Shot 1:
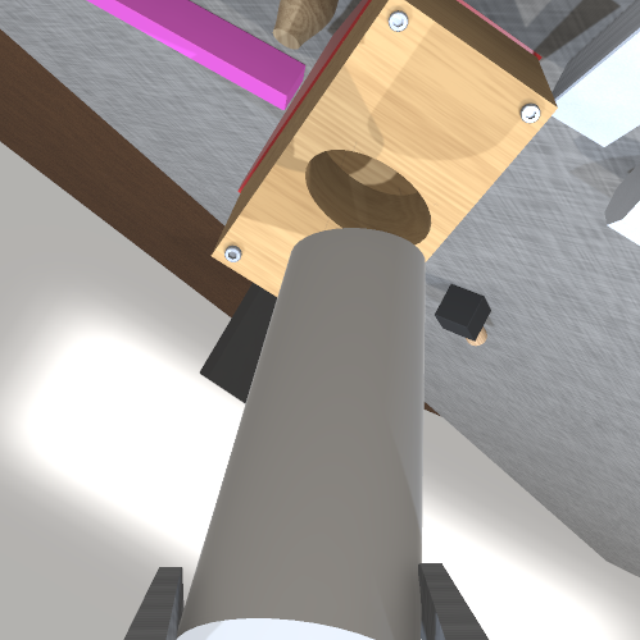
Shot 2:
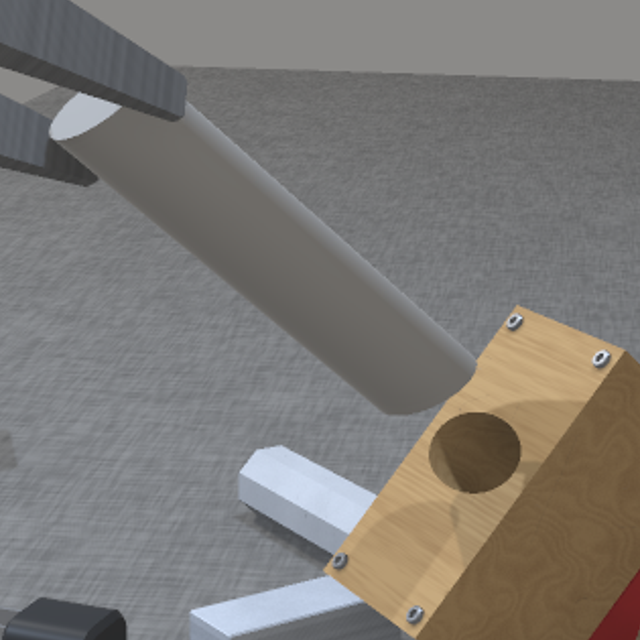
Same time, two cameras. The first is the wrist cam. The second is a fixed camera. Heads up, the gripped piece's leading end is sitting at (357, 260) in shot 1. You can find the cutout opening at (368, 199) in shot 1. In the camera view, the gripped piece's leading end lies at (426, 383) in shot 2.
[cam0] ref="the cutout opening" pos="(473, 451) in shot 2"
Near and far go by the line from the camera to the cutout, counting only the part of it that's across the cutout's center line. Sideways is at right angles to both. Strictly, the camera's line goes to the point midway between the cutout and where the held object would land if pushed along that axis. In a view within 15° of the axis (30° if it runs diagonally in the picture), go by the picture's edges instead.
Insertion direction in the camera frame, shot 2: [0.67, 0.51, 0.55]
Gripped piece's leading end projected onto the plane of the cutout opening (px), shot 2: (482, 431)
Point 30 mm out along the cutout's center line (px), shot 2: (409, 398)
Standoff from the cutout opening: 26.5 mm
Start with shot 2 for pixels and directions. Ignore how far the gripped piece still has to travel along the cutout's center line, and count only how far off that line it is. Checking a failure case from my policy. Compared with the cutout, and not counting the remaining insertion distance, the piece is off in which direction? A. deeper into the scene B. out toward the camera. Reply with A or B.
A
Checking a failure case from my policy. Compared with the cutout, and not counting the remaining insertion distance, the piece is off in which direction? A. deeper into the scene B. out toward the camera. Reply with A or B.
A
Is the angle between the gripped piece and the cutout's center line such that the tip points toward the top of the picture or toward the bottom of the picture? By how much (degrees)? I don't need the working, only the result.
Down, 0.4 deg
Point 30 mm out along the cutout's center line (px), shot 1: (361, 243)
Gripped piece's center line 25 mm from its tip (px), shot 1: (350, 305)
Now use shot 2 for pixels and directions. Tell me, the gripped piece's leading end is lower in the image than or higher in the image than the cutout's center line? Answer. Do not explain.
Higher
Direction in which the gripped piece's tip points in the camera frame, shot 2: [0.66, 0.51, 0.55]
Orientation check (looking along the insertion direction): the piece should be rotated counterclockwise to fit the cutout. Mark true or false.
False
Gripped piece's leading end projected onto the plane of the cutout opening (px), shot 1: (363, 220)
